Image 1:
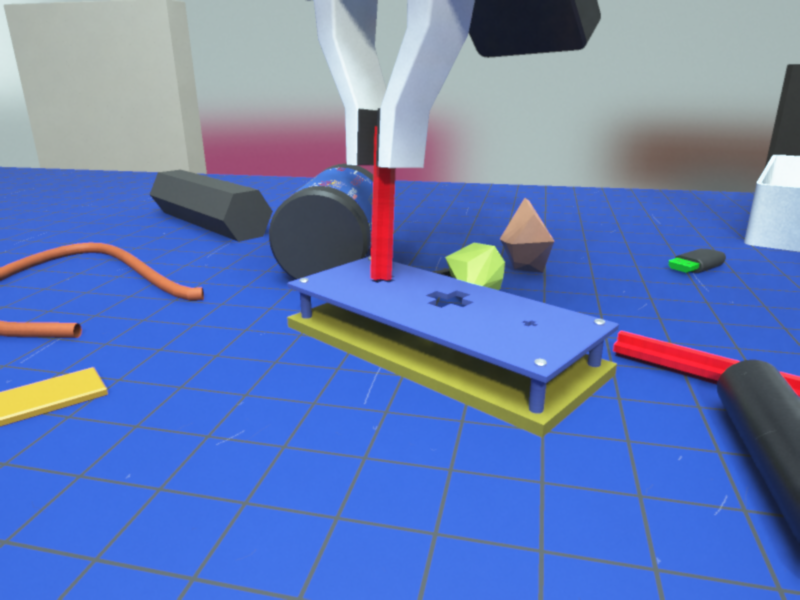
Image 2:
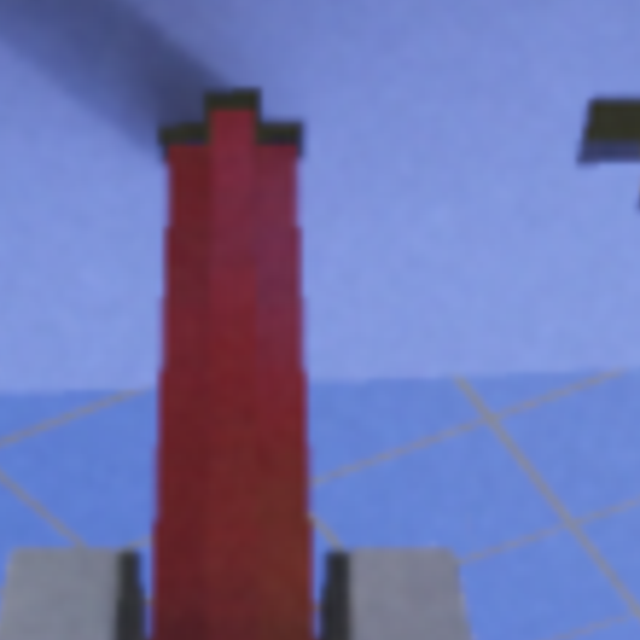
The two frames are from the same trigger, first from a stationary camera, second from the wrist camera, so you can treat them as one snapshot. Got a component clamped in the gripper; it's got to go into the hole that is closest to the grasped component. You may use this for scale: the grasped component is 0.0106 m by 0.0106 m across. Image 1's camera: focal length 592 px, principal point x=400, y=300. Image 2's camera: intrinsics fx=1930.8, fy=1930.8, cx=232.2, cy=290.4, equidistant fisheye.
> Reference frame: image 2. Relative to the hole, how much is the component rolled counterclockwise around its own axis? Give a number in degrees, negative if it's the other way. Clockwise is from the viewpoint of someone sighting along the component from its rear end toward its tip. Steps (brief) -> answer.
Across its tip, its midline runs from x=168, y=162 to x=297, y=162
Matched to the hole, that would run from x=168, y=162 to x=297, y=162
So it's rolled about 0°
Answer: 0
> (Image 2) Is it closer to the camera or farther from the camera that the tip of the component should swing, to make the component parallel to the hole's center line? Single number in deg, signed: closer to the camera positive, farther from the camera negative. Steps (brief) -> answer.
Tip at x=232, y=161
30 mm back along its center line: x=232, y=426
If it were straight, that would be at x=253, y=461
The difference has a component of 32.3 px closer to the camera
At about 8.18 px/mm, that's 32.3 / 8.18 = 3.9 mm
Its rear end leans asin(3.9 / 30) = 7° that way, so its tip points farther from the camera
Answer: +7
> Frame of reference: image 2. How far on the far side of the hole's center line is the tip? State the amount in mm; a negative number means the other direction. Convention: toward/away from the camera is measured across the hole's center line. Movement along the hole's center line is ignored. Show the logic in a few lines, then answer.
Image 2: tip at x=232, y=161, hole at x=232, y=142
Image 1: tip at x=380, y=277, hole at x=382, y=278
Let g be the gap along the axis, d the offset away from image 2's camera, and s the offset to the right in image 2
s ≈ -0.1 mm
In image 2 it looks 1.6 mm out along the axis: 0.71 g + 0.7 d = 1.6
In image 1 it looks 0.5 mm out along the axis: 0.94 g - 0.25 d - 0.22 s = 0.5
Solving: g = 0.9 mm, d = 1.4 mm
Answer: +1.4
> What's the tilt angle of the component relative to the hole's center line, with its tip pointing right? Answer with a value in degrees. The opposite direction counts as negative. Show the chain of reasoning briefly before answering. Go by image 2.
Tip at x=232, y=161
30 mm back along its center line: x=232, y=426
If it were straight, that would be at x=253, y=461
The difference has a component of 18.5 px left
At about 14.03 px/mm, that's 18.5 / 14.03 = 1.3 mm
Its rear end leans asin(1.3 / 30) = 2° that way, so its tip points right
Answer: +2
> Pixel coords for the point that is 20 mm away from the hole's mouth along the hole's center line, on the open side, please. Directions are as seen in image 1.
x=382, y=237
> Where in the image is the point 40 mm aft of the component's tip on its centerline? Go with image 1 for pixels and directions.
x=383, y=190
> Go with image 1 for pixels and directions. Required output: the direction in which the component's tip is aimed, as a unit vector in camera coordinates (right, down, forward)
[-0.04, 0.97, 0.24]
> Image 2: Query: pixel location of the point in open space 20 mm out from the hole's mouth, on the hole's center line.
x=245, y=331
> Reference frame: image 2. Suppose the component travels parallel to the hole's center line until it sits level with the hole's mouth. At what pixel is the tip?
x=232, y=154
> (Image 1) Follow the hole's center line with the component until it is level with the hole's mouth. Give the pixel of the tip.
x=380, y=279
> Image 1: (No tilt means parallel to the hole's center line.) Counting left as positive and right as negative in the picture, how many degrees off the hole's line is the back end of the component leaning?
-3°
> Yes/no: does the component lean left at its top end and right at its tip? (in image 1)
no
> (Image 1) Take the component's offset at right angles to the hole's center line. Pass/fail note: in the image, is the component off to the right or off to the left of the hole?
Off to the left
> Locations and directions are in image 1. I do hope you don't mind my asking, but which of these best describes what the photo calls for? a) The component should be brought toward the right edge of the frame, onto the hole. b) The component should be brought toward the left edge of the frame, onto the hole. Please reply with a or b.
a
